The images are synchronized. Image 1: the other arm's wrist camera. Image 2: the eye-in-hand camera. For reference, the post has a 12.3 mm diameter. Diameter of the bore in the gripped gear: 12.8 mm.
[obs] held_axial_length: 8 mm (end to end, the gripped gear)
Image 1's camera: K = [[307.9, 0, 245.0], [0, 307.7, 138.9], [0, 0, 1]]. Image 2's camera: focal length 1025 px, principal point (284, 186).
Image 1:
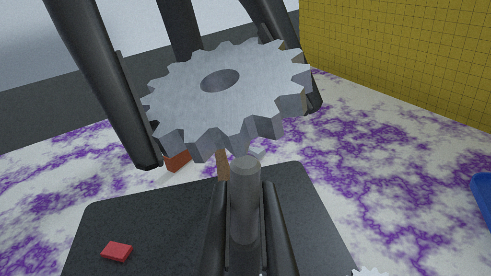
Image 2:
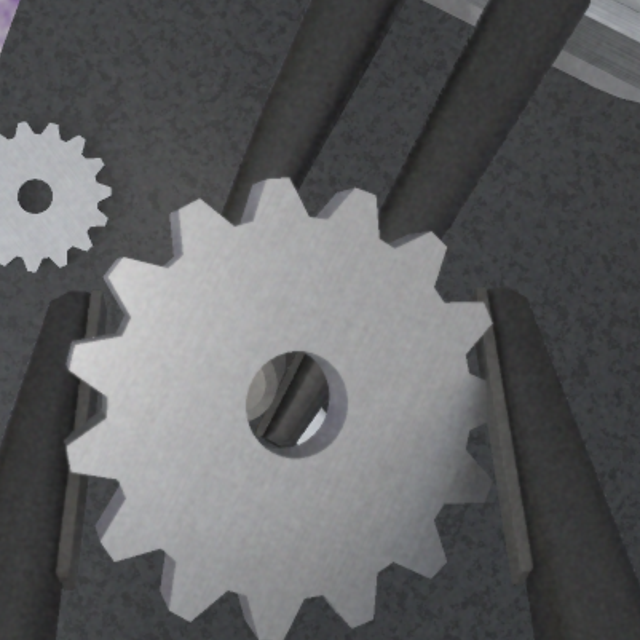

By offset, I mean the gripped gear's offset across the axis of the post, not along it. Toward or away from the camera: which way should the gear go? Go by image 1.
Away from the camera

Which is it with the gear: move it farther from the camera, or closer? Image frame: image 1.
Move it farther from the camera, 4.8 mm.

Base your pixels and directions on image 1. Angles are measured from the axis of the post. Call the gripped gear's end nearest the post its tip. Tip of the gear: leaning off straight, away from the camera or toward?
Away

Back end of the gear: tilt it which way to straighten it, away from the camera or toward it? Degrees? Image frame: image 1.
Away from the camera, 8°

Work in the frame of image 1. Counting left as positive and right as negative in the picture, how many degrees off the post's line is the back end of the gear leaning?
15°

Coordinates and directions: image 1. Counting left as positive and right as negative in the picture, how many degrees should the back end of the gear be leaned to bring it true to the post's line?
-15°
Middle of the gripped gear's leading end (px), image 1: (226, 100)
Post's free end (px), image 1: (245, 161)
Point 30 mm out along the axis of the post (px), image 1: (246, 91)
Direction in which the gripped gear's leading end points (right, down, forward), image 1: [0.24, 0.72, 0.65]
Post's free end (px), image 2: (237, 383)
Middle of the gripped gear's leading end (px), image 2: (281, 397)
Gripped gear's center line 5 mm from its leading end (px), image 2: (291, 402)
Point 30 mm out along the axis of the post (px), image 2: (217, 408)
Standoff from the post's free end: 29.1 mm
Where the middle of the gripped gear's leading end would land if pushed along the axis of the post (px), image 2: (288, 376)
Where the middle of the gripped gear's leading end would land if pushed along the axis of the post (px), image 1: (228, 169)
